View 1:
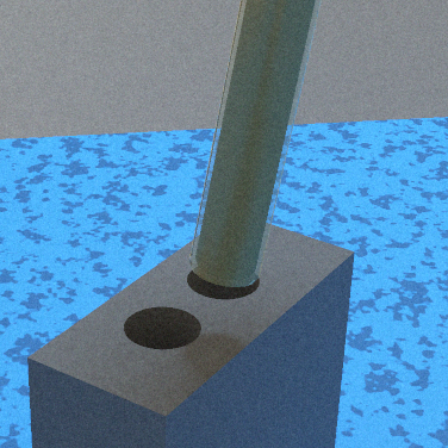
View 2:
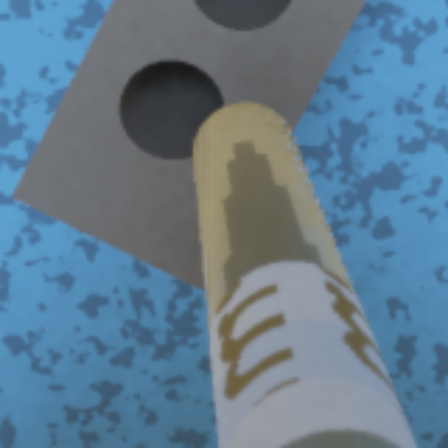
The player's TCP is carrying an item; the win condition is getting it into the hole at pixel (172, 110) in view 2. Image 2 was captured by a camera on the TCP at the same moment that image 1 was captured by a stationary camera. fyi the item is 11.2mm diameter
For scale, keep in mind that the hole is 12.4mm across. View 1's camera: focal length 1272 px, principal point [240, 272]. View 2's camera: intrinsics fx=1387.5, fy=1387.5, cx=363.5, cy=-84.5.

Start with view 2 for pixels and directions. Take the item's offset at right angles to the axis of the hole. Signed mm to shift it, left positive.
9.1 mm
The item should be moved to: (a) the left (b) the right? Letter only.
a
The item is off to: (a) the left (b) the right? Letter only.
b
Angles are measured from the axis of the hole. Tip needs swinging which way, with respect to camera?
Toward the camera.
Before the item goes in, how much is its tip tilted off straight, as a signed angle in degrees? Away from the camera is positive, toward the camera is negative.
+9°
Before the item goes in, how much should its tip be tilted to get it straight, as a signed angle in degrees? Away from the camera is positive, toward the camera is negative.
-9°
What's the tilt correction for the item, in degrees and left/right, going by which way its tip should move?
6° right
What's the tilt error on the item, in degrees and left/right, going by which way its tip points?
6° left
